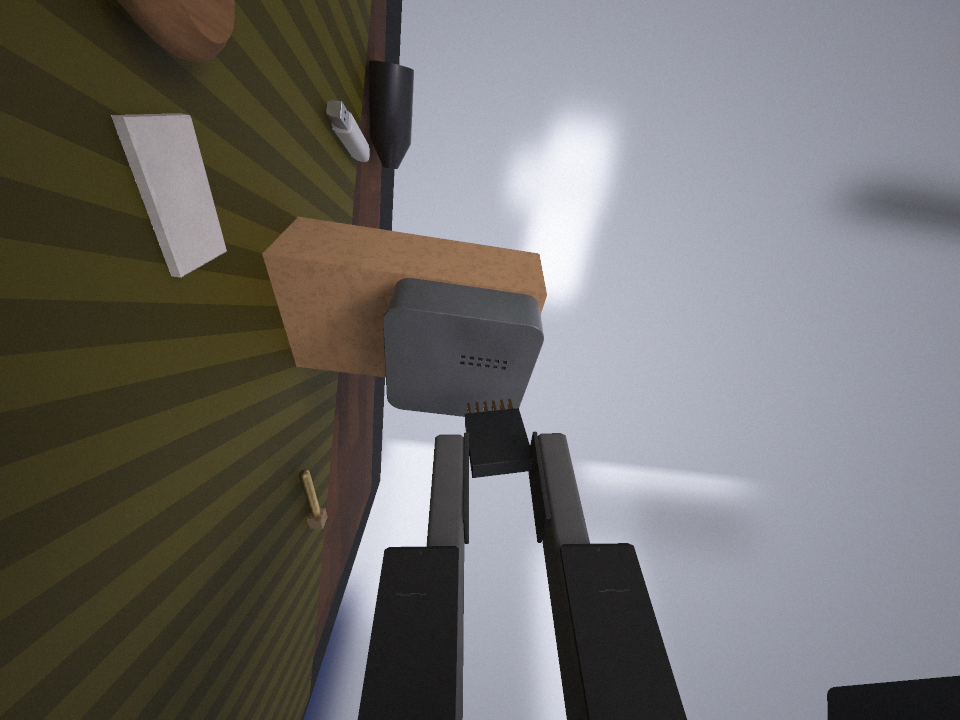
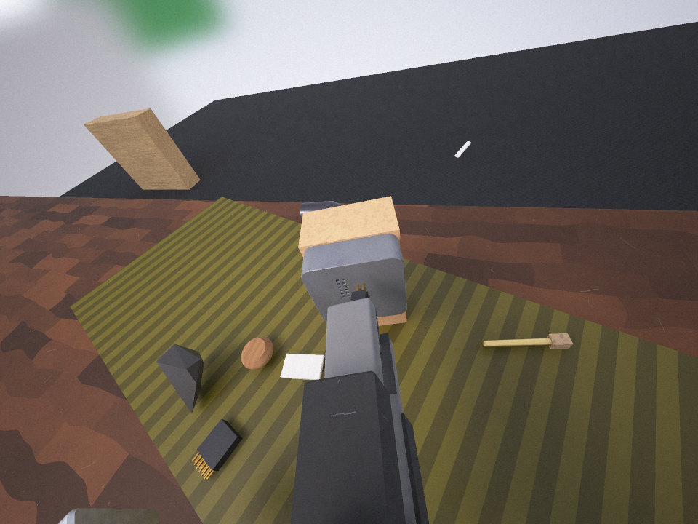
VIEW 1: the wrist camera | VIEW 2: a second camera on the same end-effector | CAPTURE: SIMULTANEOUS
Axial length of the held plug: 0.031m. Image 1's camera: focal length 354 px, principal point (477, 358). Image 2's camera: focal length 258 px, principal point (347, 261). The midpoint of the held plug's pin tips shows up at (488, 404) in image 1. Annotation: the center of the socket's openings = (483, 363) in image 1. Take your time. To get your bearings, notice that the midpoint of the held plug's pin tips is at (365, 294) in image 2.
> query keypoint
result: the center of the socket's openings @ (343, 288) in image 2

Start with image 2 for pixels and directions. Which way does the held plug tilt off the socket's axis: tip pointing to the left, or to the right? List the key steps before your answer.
Tip at (365, 294)
10 mm back along its center line: (364, 308)
If it were straight, that would be at (366, 309)
The difference has a component of 2.1 px to the left
At about 1.8 px/mm, that's 2.1 / 1.8 = 1.2 mm
Its rear end leans asin(1.2 / 10) = 7° that way, so its tip points to the right
Answer: Right
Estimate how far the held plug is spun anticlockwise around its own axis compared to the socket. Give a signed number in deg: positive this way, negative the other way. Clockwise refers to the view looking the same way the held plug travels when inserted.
+8
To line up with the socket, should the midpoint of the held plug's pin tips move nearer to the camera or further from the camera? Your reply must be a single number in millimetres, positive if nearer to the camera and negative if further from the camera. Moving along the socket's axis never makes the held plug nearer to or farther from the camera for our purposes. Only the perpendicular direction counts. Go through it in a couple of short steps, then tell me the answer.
Image 2: tip at (365, 294), socket at (343, 288)
Image 1: tip at (488, 404), socket at (483, 363)
Let g be the gap along the axis, d the offset away from image 2's camera, and s the offset to the right in image 2
s ≈ 13.1 mm
In image 2 it looks 3.8 mm out along the axis: 0.8 g + 0.59 d - 0.03 s = 3.8
In image 1 it looks 2.9 mm across the axis (right is positive): -0.96 d - 0.28 s = 2.9
Solving: g = 10.3 mm, d = -6.8 mm
Answer: -6.8
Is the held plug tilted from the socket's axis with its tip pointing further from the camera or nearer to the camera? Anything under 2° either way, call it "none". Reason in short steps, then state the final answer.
If it were straight, the held plug would be seen about 55° from end-on
It's seen about 47° from end-on
Its rear end leans 55 - 47 = 8° nearer to the camera, so its tip points further from the camera
Answer: Further
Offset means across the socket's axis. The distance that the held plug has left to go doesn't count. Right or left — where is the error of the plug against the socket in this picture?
Right
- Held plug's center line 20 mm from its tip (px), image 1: (497, 443)
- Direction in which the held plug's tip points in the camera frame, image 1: [-0.13, -0.64, 0.76]
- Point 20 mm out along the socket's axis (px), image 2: (344, 316)
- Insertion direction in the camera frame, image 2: [-0.03, -0.74, 0.68]
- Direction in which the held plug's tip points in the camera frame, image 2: [0.10, -0.63, 0.77]
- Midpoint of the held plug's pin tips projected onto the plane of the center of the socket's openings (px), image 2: (364, 280)
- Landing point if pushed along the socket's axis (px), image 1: (489, 386)
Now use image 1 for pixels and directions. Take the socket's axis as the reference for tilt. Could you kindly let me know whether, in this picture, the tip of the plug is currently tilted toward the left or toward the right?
The tip is tilted toward the left.
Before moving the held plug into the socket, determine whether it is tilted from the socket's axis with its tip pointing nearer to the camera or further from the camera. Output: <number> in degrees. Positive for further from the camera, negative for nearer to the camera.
+4
